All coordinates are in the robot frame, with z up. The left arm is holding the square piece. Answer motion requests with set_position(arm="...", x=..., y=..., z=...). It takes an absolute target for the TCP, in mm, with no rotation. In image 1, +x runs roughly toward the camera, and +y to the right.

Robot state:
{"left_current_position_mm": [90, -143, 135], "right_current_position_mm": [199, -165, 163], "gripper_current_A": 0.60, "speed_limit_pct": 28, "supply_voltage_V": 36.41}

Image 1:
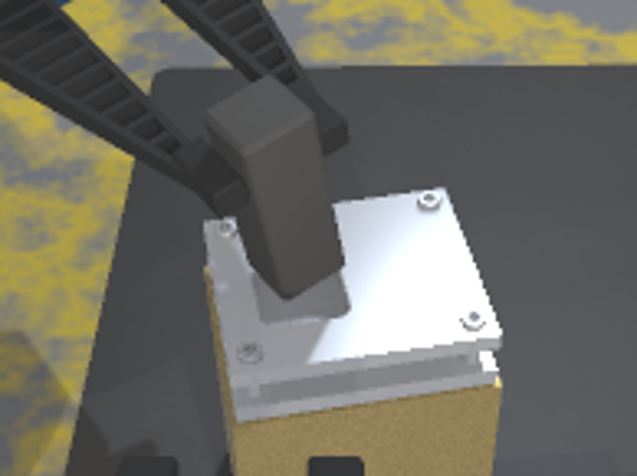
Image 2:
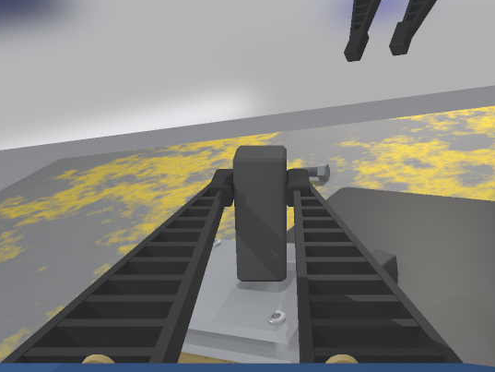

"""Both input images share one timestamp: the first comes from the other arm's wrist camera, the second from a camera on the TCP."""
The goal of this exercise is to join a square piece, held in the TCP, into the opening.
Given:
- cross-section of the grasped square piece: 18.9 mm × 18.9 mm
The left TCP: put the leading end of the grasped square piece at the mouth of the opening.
set_position(arm="left", x=94, y=-143, z=130)
